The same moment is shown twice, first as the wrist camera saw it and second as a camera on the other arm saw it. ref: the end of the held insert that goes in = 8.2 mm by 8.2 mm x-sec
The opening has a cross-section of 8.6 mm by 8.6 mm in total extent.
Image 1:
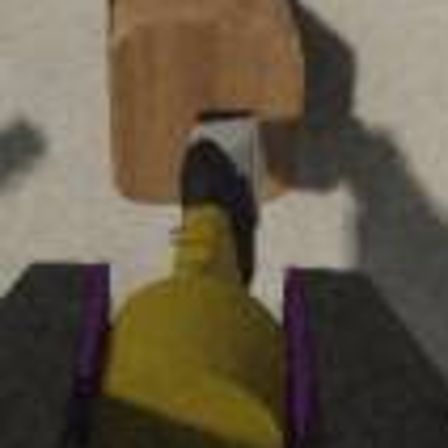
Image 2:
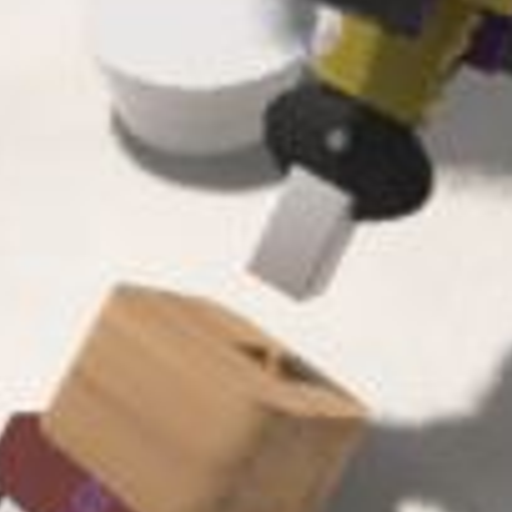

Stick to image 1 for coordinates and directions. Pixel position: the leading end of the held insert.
(230, 146)

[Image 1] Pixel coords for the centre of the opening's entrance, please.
(229, 137)

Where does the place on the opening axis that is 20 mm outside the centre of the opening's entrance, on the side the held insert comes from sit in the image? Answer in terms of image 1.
(238, 220)

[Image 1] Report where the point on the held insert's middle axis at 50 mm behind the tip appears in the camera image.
(189, 427)

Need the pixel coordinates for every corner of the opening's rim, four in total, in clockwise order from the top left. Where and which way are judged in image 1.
(199, 111), (262, 112), (258, 163), (197, 163)

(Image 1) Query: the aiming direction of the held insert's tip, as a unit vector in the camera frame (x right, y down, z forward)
[0.10, -0.72, 0.69]

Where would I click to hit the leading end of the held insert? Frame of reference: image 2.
(284, 282)

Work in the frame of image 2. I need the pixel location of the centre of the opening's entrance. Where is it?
(276, 363)

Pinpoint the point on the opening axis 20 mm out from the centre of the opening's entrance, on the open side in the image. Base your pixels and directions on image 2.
(359, 216)

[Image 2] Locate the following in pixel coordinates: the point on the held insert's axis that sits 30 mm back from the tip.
(394, 53)

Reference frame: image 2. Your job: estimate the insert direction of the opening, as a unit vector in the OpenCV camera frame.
[-0.49, 0.87, 0.10]

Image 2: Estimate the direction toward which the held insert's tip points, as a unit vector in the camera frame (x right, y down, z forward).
[-0.42, 0.88, 0.22]

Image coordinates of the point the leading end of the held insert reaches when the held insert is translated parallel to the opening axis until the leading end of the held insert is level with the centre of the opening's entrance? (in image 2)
(249, 345)

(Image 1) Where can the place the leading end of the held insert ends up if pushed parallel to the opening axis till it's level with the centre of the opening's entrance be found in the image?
(226, 113)

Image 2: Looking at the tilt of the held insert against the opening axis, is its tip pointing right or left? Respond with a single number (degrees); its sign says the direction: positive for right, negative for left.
4

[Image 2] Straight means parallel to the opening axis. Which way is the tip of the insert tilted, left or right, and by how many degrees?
Right, 4 degrees

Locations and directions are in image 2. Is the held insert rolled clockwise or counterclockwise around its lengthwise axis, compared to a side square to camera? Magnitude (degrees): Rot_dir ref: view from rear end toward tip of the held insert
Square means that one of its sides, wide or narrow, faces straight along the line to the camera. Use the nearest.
Can't tell exactly from this view: somewhere between 40 degrees clockwise and 6 degrees clockwise. I'd look again from closer, or from another side.

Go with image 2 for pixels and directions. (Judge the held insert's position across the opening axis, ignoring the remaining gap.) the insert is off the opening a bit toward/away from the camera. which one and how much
away, 1 mm

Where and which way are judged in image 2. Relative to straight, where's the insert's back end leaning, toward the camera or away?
It's leaning toward the camera.

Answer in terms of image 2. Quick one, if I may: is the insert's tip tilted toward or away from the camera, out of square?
Away

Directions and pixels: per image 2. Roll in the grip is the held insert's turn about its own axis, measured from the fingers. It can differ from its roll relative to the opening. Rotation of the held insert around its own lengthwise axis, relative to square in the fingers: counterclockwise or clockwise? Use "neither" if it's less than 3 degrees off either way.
Counterclockwise

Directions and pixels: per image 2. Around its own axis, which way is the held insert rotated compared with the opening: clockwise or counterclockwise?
Counterclockwise

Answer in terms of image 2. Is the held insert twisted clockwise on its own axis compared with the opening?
No
